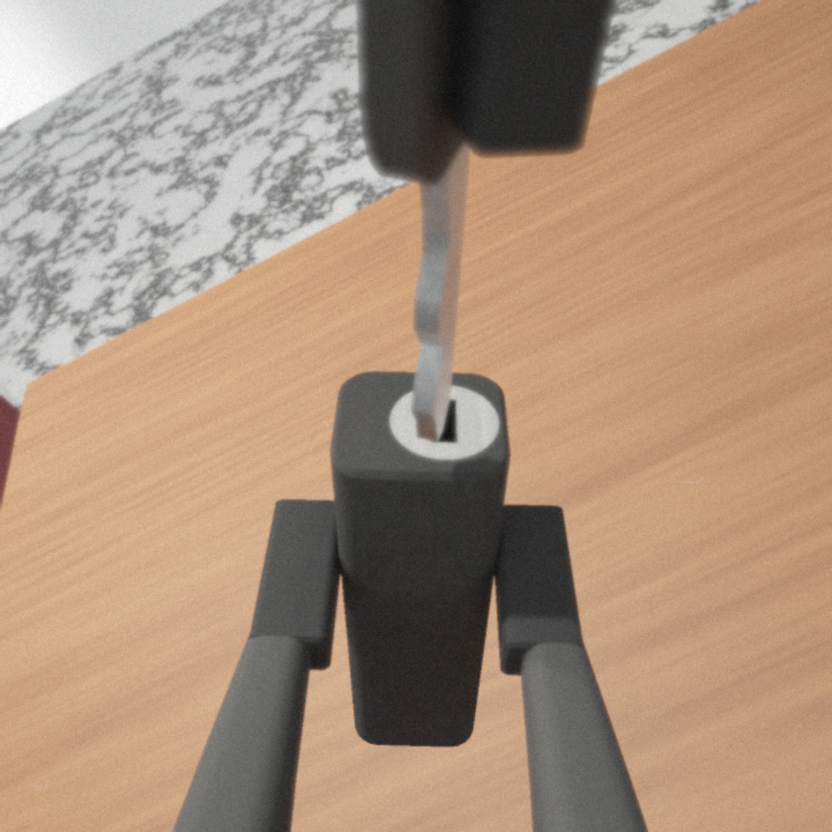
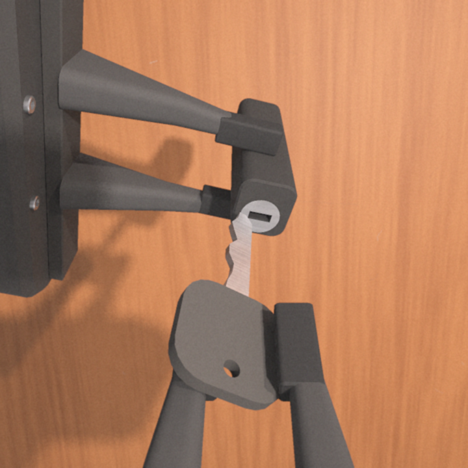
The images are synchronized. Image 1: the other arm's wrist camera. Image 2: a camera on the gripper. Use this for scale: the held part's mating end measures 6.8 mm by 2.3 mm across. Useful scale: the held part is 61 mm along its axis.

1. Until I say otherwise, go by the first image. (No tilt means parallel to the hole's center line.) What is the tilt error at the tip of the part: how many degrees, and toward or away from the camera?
3.2° away from the camera
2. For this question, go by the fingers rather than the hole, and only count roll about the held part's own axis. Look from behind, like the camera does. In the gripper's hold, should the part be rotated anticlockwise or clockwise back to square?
It should be rotated anticlockwise by 31.8 degrees.
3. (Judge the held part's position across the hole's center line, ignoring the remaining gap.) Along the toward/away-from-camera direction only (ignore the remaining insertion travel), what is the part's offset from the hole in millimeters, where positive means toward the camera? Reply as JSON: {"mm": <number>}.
{"mm": 6.7}
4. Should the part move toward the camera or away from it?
away
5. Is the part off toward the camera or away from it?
toward
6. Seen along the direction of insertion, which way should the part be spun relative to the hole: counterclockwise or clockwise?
It should be spun counterclockwise.
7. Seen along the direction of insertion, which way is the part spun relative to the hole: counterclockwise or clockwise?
It's spun clockwise.
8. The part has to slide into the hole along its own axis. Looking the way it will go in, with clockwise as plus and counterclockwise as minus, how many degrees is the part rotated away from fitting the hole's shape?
+16.8°
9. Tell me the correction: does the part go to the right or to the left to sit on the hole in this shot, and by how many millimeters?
To the right, 1.6 millimeters
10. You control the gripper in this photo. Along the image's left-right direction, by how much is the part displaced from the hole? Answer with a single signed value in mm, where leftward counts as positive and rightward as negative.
+1.6 mm
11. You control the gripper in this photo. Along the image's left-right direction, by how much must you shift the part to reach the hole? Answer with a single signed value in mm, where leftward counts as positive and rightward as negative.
-1.6 mm
